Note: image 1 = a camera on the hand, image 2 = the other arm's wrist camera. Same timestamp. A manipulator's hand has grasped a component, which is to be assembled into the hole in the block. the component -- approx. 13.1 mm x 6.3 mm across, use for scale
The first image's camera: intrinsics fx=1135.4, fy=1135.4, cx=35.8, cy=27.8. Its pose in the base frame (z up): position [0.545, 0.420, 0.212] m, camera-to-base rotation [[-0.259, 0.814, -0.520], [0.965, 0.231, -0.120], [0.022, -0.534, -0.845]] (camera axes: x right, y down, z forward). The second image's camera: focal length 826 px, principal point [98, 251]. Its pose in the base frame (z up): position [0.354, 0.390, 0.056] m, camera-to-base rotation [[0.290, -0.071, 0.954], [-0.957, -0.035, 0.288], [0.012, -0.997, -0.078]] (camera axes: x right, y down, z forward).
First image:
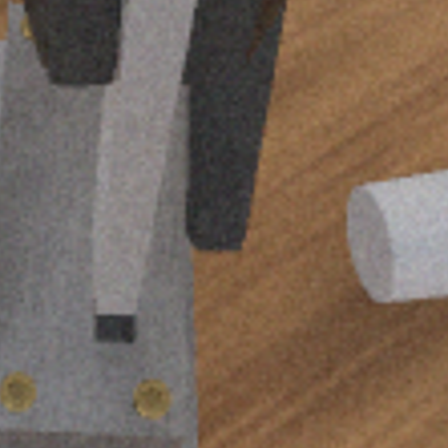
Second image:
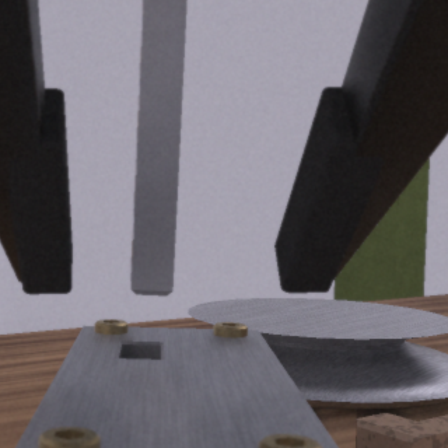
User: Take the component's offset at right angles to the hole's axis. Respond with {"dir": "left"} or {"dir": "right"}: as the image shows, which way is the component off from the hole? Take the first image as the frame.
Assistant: {"dir": "left"}
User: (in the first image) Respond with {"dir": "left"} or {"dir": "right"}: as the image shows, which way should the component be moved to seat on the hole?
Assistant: {"dir": "right"}
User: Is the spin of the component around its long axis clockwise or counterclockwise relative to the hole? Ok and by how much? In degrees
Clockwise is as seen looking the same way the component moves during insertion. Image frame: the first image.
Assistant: Counterclockwise, 3°
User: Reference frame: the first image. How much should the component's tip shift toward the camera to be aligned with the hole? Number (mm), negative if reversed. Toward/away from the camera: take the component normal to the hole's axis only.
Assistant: 0
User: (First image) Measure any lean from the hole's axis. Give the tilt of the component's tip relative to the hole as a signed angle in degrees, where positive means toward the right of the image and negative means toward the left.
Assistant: +2°
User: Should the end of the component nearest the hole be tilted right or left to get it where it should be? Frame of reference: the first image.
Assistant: left
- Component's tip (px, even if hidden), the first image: [112, 275]
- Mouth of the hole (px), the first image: [116, 300]
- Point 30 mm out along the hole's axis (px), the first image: [133, 230]
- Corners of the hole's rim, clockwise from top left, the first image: [97, 260], [136, 262], [136, 341], [96, 339]
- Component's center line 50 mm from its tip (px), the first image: [133, 121]
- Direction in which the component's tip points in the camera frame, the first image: [0.00, 0.55, 0.83]
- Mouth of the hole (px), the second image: [140, 349]
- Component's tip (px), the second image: [150, 289]
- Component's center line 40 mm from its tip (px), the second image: [162, 30]
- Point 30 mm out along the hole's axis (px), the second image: [143, 160]
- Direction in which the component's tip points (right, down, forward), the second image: [-0.04, 0.99, 0.10]
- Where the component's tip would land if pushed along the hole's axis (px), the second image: [149, 350]
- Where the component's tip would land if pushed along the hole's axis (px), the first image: [108, 296]
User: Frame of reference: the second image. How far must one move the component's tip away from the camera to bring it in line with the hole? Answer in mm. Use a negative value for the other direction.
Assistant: 1
